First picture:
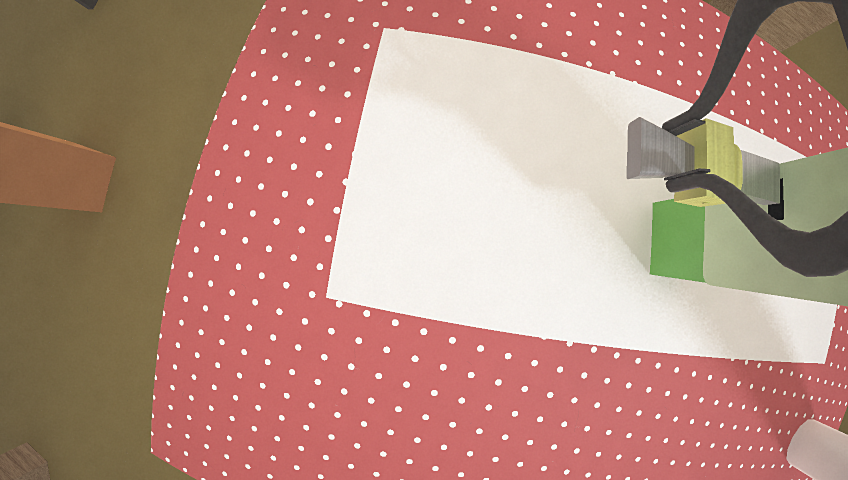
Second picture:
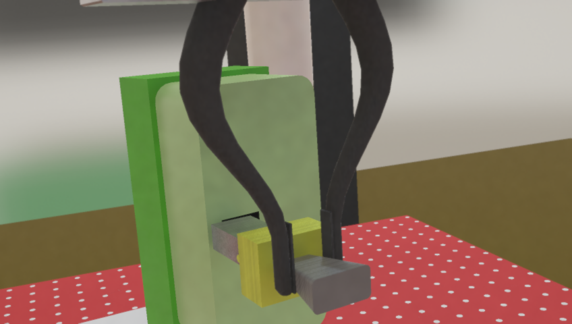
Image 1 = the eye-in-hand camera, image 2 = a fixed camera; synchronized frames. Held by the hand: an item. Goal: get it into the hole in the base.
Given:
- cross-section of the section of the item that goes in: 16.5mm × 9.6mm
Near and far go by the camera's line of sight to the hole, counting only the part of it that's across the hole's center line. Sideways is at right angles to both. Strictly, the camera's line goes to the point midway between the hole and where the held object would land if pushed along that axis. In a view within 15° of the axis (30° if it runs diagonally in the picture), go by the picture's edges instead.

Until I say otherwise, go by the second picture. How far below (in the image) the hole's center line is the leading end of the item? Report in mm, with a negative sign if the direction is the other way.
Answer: +2.8
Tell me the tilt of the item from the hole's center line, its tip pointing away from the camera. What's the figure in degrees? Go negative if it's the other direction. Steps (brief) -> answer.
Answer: If it were straight, the item would be seen about 33° from end-on
It's seen about 30° from end-on
Its tail end leans 33 - 30 = 3° nearer to the camera, so its tip points further from the camera
Answer: +3
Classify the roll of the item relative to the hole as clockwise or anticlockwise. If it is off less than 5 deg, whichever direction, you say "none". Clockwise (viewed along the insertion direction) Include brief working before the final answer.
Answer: Across its tip, its midline runs from [230, 220] to [232, 243]
Matched to the hole, that would run from [230, 220] to [232, 243]
So it's rolled about 0°
Answer: none
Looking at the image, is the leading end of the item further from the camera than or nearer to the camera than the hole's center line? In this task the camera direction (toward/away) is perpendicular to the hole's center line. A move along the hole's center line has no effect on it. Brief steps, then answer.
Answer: The second picture: tip at [231, 231], hole at [241, 227]
The first picture: tip at [772, 184], hole at [775, 199]
Let g be the gap along the axis, d the offset away from the second picture's camera, and s the offset downward in the second picture
s ≈ 2.8 mm
In the second picture it looks -3.2 mm out along the axis: 0.56 g + 0.83 d - 0.01 s = -3.2
In the first picture it looks -5.9 mm across the axis (down is positive): 0.94 d - 0.34 s = -5.9
Solving: g = 2.1 mm, d = -5.3 mm
Answer: Nearer
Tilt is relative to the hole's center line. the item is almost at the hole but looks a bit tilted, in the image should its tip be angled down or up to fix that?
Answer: its tip should be angled down.
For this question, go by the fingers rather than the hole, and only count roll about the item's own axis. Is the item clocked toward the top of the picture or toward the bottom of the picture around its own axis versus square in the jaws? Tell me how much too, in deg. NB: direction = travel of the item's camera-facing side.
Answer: 0 deg
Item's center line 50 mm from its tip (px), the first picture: [683, 159]
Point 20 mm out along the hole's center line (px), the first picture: [745, 194]
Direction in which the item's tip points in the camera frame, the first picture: [0.99, 0.12, -0.03]
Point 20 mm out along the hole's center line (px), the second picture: [270, 239]
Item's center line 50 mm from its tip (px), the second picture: [302, 268]
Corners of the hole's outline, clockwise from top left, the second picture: [221, 220], [259, 211], [260, 235], [223, 245]
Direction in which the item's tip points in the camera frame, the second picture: [-0.52, -0.14, 0.84]
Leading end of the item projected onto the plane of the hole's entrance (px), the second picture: [228, 230]
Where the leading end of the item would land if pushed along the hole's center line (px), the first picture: [775, 185]
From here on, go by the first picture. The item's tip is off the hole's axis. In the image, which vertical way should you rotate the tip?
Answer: Up
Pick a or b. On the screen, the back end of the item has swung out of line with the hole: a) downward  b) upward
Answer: b
